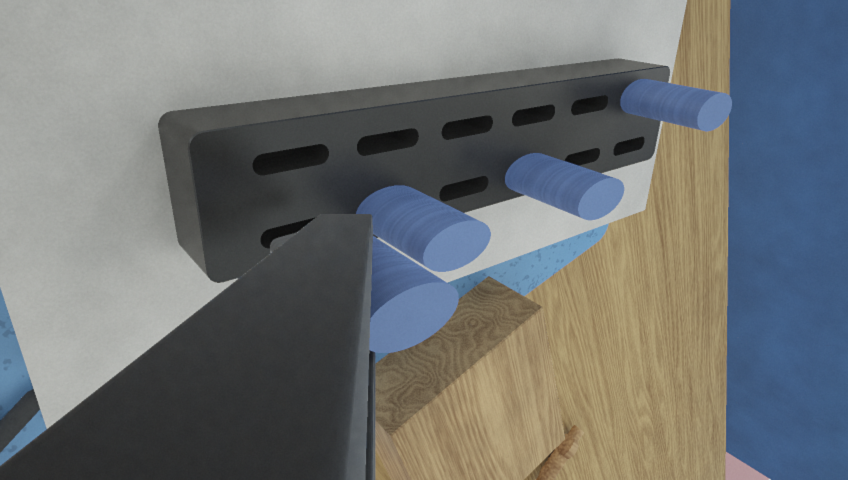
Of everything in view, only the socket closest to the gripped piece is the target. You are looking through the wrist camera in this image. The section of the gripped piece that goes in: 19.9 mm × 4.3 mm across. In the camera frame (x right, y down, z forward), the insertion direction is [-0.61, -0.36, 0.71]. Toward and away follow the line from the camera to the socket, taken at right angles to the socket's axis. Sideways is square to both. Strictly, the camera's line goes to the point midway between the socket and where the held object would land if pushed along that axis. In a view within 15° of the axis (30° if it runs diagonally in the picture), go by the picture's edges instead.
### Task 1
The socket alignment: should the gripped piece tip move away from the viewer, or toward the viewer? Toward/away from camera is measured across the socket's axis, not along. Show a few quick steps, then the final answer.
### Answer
Tip at (306, 237), socket at (297, 231)
Gap along the axis ≈ 13.1 mm
Pushed straight in, it lands at (282, 220)
Its miss has a component of 19.1 px toward the viewer
Scale that way ≈ 3.23 px/mm
Offset = 19.1 / 3.23 = 5.9 mm
Answer: Away
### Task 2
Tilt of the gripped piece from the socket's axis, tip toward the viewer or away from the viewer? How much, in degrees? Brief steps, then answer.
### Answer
If it were straight, the gripped piece would be seen about 35° from end-on
It's seen about 35° from end-on
Its back end leans 35 - 35 = 0°
Answer: 0°
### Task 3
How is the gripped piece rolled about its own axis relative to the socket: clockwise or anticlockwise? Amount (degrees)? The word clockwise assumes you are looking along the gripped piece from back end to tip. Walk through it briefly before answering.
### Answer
Across its tip, its midline runs from (270, 247) to (338, 228)
Matched to the socket, that would run from (270, 247) to (339, 228)
So it's rolled about 1° anticlockwise
Answer: 1° anticlockwise
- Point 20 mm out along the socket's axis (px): (335, 259)
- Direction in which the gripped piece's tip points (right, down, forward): [-0.61, -0.36, 0.71]
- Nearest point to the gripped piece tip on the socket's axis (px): (321, 249)
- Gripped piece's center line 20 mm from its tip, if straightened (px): (348, 269)
